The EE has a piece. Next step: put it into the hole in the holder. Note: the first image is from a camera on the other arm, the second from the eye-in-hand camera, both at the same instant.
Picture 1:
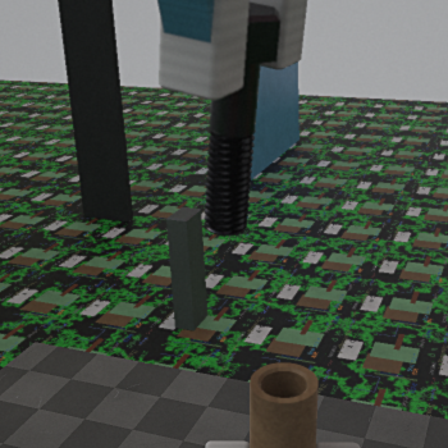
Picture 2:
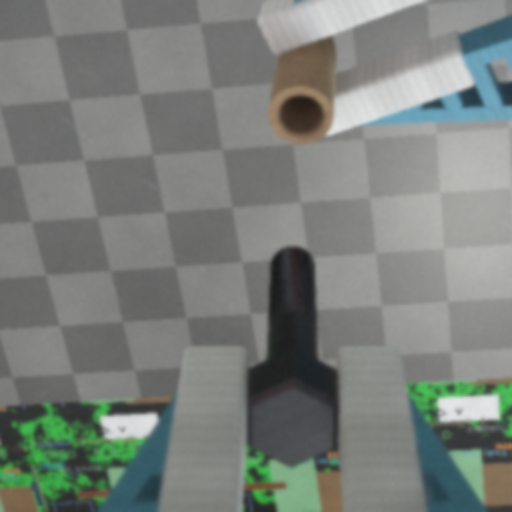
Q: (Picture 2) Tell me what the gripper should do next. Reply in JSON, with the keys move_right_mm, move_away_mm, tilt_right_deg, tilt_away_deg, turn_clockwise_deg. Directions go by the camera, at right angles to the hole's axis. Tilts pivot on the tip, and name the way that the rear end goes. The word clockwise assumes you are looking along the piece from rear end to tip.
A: {"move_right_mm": -1.0, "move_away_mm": -12.3, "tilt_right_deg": -3, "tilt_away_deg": 7, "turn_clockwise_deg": 0}
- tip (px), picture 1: (225, 226)
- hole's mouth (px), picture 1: (284, 382)
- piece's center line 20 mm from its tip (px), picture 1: (232, 123)
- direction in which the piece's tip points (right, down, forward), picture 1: [-0.10, 0.91, 0.41]
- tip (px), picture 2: (292, 264)
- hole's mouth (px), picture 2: (300, 115)
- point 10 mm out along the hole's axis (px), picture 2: (298, 143)
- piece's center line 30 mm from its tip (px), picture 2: (292, 380)
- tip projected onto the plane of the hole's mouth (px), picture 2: (300, 169)
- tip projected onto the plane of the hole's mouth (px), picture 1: (227, 365)
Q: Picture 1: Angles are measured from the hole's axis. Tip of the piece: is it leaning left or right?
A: Left.
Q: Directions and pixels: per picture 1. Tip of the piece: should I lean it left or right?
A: Right.
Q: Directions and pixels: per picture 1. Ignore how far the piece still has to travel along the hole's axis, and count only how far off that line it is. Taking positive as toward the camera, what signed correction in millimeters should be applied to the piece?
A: +5.7 mm
